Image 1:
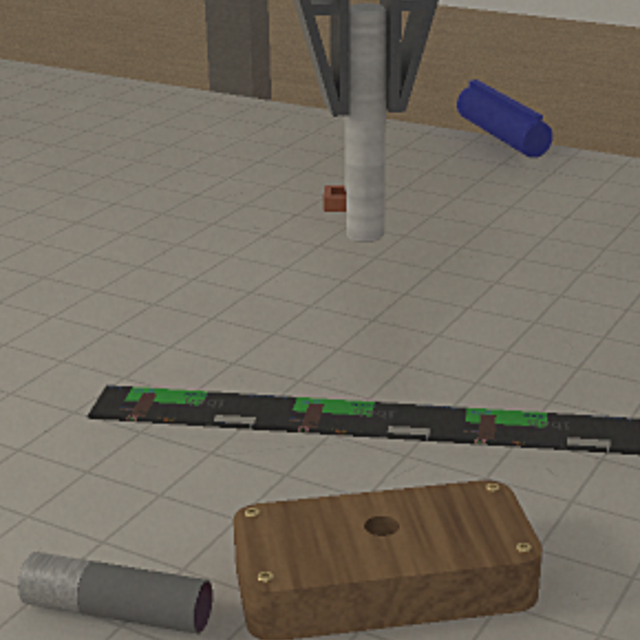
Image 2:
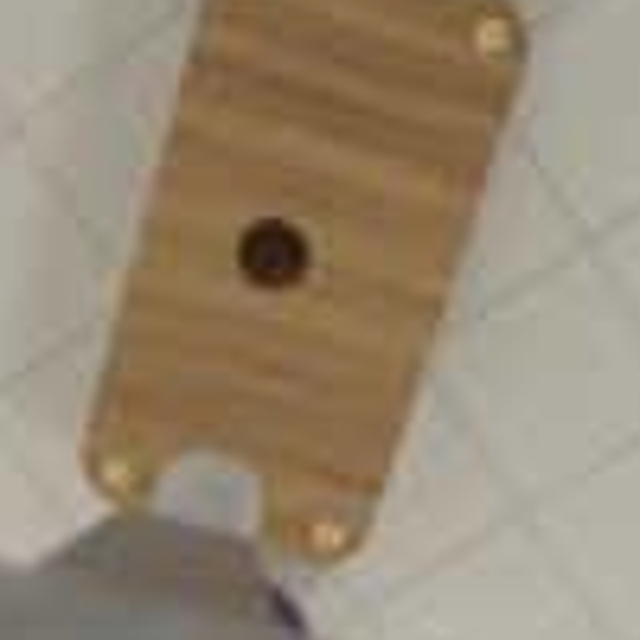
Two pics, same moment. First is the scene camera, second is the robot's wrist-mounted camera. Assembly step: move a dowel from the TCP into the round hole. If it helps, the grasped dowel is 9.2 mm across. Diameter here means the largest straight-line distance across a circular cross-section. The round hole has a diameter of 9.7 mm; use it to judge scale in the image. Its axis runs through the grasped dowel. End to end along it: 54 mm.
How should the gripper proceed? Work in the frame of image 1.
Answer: Move the dowel 4.7 mm to the right and 1.5 mm away from the viewer. Then slide it straight in.
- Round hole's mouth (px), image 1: (381, 525)
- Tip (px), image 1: (365, 236)
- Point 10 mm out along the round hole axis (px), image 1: (382, 495)
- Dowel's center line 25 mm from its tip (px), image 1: (365, 134)
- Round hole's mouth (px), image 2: (273, 254)
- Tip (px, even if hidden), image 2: (210, 497)
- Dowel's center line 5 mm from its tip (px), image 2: (205, 514)
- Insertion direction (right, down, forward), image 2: [0.00, -0.35, 0.94]
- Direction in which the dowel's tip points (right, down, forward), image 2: [0.00, -0.35, 0.94]
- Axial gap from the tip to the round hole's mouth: 85.4 mm
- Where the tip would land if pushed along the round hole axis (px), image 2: (266, 291)
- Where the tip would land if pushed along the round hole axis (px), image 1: (364, 528)
